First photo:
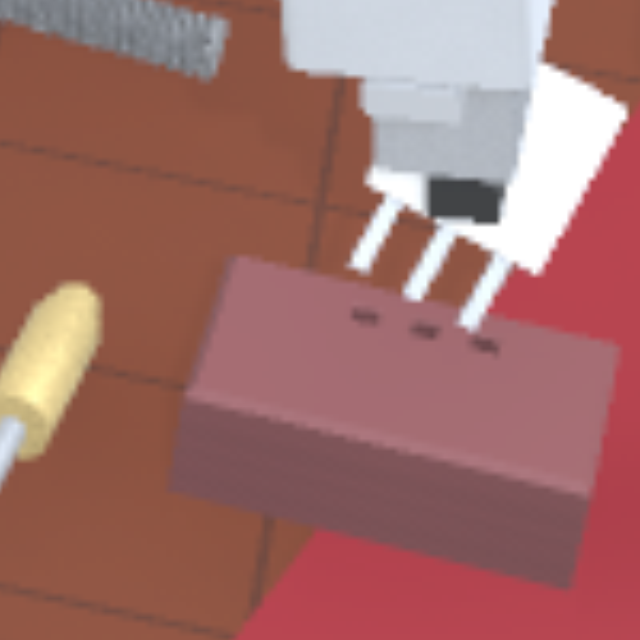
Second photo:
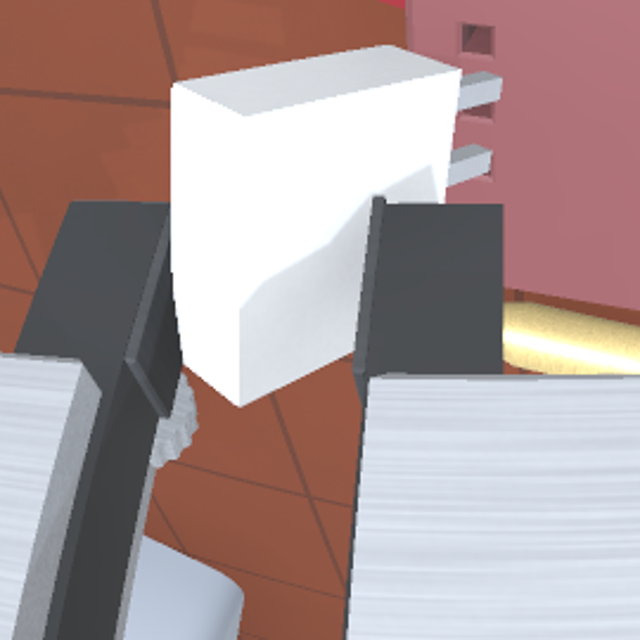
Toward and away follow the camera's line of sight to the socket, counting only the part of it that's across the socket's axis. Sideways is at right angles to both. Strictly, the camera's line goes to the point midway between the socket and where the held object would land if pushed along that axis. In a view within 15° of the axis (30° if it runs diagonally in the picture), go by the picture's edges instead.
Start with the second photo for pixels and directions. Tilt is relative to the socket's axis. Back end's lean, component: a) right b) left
b

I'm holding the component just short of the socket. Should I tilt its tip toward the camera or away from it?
Toward the camera.

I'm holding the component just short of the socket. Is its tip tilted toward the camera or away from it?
Away from the camera.

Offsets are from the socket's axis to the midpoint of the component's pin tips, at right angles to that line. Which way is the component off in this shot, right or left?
It's off to the right.

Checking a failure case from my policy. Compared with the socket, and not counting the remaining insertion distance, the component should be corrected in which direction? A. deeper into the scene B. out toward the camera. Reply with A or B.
B

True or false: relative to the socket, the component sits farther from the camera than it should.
True

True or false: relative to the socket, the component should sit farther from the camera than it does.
False
